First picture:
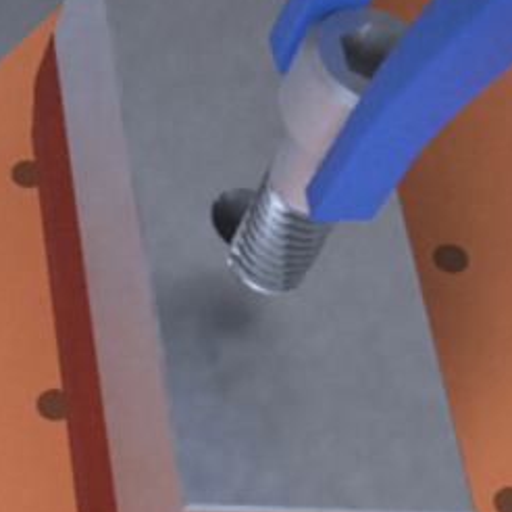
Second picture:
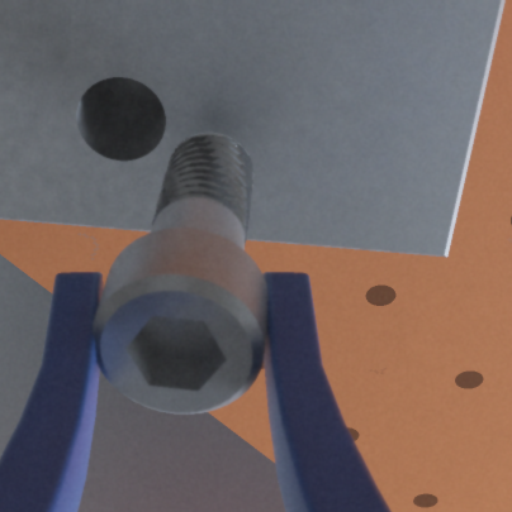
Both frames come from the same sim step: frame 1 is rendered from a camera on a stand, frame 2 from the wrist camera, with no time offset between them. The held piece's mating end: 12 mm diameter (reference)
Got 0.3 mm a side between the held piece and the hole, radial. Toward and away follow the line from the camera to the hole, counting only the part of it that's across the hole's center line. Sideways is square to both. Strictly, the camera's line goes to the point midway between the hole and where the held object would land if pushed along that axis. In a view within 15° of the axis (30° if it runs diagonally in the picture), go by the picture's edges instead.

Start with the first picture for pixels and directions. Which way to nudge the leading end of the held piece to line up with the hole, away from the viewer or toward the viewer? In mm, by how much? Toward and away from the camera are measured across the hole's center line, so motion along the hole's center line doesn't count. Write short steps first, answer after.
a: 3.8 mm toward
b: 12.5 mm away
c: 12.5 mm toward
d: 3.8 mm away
The first picture: leading end at (265, 263), hole at (250, 221)
The second picture: leading end at (210, 170), hole at (121, 120)
Let g be the gap along the axis, d the offset away from the first picture's camera, and s the offset to the right in the first picture
s ≈ 5.2 mm
In the first picture it looks -3.9 mm out along the axis: 0.68 g + 0.73 d - 0.01 s = -3.9
In the second picture it looks 13.5 mm across the axis (right is positive): -0.93 d + 0.36 s = 13.5
Solving: g = 7.8 mm, d = -12.5 mm
Answer: b
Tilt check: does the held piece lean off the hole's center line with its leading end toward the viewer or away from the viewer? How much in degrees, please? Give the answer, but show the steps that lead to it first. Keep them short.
If it were straight, the held piece would be seen about 42° from end-on
It's seen about 43° from end-on
Its rear end leans 43 - 42 = 1° away from the viewer, so its leading end points toward the viewer
Answer: Toward, 1°
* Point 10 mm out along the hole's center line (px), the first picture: (274, 180)
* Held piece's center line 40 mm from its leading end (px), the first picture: (373, 65)
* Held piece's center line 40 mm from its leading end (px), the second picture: (177, 344)
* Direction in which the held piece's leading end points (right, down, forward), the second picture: [0.11, -0.59, 0.80]
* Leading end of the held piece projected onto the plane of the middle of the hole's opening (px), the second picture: (213, 146)
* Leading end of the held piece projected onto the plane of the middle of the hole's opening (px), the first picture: (246, 293)
